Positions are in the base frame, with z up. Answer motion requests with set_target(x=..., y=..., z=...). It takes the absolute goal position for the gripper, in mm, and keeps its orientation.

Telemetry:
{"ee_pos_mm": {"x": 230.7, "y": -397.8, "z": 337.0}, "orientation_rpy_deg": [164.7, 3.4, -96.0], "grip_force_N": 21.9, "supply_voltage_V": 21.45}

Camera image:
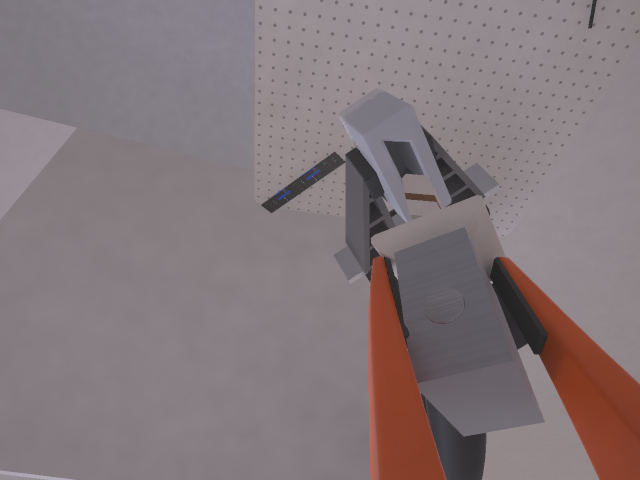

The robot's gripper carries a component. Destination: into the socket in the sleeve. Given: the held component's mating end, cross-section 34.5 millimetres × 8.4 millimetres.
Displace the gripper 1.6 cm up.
set_target(x=230.7, y=-397.8, z=353.0)
